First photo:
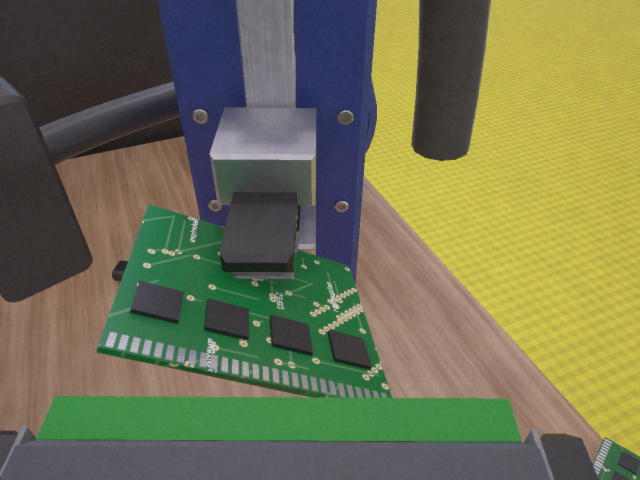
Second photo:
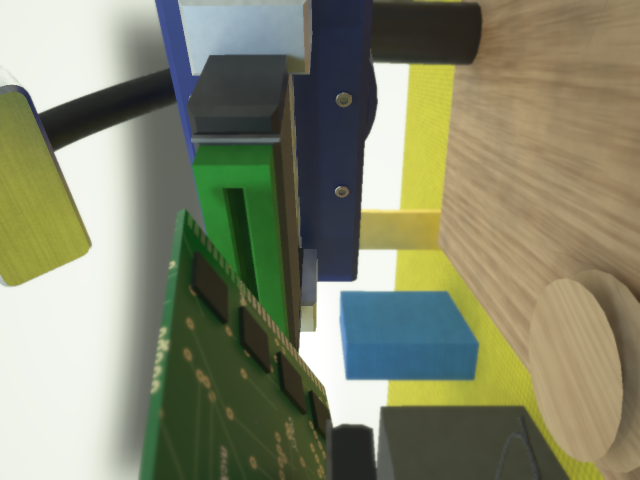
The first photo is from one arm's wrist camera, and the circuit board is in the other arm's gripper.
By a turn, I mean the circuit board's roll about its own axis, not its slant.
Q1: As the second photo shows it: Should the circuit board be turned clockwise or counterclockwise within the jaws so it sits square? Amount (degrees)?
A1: clockwise, 25°
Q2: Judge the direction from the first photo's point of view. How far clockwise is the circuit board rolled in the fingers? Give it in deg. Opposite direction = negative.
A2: 25
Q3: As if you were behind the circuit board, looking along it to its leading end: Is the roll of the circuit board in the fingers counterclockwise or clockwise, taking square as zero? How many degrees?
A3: counterclockwise, 25°
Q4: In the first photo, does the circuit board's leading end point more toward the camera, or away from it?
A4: toward
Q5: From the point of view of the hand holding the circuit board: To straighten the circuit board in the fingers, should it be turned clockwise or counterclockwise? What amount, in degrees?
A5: clockwise, 25°
